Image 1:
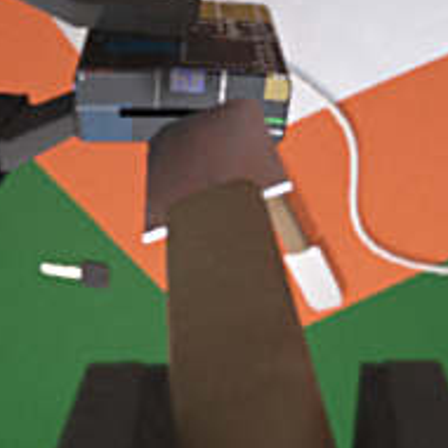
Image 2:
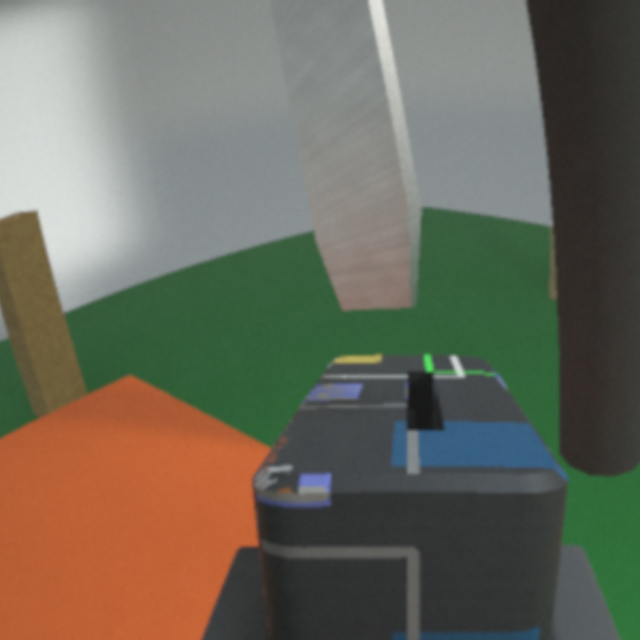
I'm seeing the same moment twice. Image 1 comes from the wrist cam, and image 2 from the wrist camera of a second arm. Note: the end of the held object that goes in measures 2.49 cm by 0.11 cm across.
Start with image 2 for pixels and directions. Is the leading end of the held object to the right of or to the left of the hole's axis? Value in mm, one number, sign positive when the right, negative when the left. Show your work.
Tip at (374, 308), hole at (422, 394)
Gap along the axis ≈ 7.6 mm
Pushed straight in, it lands at (375, 384)
Its miss has a component of 46.5 px to the left
Scale that way ≈ 10.69 px/mm
Offset = 46.5 / 10.69 = 4.3 mm
So: -4.3
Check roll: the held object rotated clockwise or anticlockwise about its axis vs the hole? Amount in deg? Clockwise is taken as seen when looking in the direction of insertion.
24° anticlockwise
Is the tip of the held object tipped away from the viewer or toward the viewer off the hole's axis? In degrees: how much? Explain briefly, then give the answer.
If it were straight, the held object would be seen about 86° from end-on
It's seen about 87° from end-on
Its rear end leans 87 - 86 = 1° away from the viewer, so its tip points toward the viewer
So: 1° toward
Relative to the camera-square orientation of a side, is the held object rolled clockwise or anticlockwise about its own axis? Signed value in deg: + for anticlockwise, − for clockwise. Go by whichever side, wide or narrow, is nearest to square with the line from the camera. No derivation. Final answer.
21
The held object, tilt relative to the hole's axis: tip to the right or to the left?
right
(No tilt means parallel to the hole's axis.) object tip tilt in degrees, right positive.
10
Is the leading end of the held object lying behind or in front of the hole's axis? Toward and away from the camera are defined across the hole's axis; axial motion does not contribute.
behind
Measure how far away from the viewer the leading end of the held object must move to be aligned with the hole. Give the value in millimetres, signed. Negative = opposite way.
-5.3
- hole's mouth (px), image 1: (176, 112)
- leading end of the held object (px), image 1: (201, 111)
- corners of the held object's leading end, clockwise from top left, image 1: (164, 124), (238, 96), (238, 99), (164, 126)
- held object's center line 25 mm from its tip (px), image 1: (207, 150)
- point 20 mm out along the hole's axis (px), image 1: (176, 155)
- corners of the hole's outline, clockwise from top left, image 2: (407, 370), (433, 370), (445, 431), (405, 431)
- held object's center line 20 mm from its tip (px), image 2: (337, 111)
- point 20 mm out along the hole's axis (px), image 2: (423, 174)
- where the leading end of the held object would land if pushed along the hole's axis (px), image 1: (200, 96)
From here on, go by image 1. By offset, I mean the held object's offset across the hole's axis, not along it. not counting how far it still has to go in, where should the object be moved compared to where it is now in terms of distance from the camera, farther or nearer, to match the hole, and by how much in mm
farther, 4.0 mm
